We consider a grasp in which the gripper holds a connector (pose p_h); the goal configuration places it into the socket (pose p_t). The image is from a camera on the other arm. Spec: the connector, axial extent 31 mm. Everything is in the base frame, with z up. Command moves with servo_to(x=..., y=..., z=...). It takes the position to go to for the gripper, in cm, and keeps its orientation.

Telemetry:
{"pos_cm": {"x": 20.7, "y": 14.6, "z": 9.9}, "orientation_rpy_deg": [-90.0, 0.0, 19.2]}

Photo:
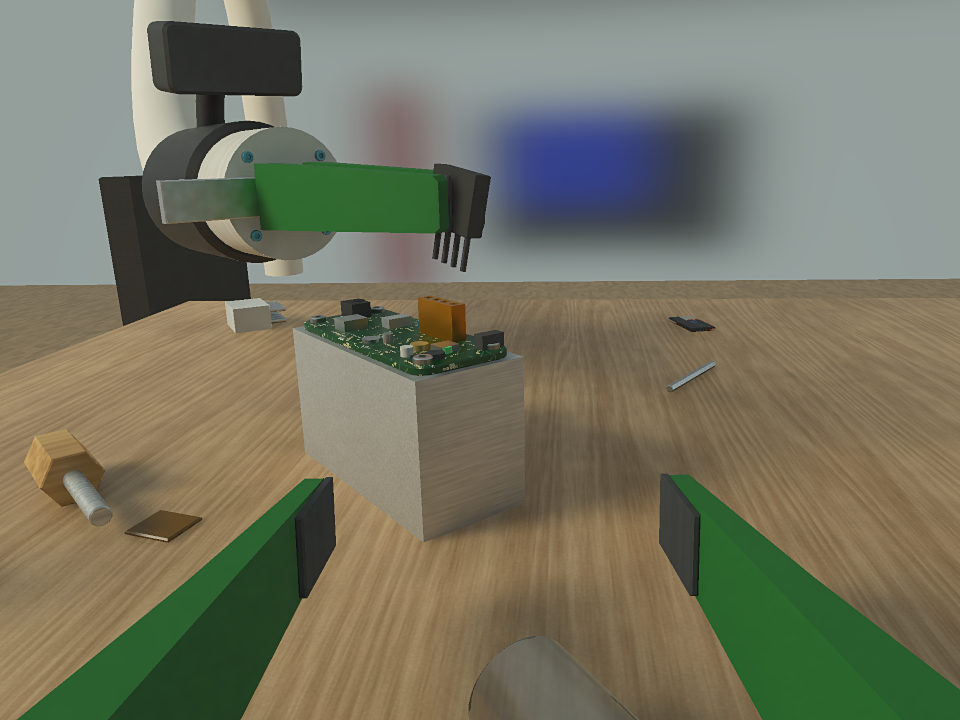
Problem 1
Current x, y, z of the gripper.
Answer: {"x": 20.7, "y": 14.6, "z": 9.9}

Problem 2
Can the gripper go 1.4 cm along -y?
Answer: servo_to(x=20.7, y=13.2, z=9.9)

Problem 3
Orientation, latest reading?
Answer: [-90.0, 0.0, 19.2]
